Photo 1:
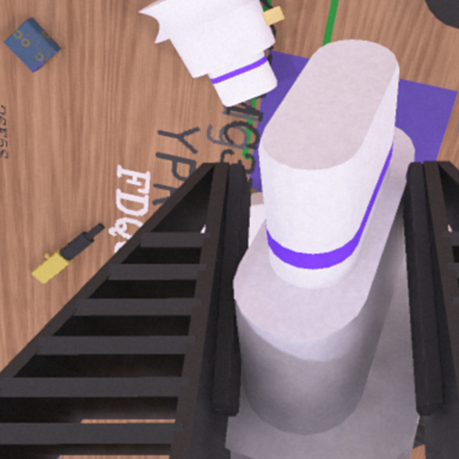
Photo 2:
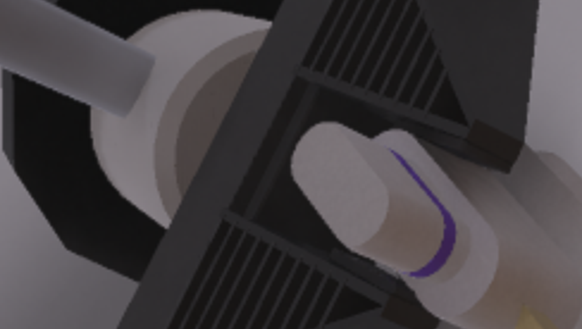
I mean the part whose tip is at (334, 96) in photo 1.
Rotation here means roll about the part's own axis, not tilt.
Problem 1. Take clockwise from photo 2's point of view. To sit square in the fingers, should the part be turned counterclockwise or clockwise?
Counterclockwise
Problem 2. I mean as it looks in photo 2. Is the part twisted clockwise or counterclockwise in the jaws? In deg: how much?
19° clockwise
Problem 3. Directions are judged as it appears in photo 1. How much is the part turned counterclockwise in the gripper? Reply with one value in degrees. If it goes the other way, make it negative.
-19
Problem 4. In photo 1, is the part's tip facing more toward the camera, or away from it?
Toward
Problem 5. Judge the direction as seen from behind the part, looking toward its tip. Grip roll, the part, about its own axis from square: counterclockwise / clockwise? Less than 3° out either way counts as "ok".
Counterclockwise
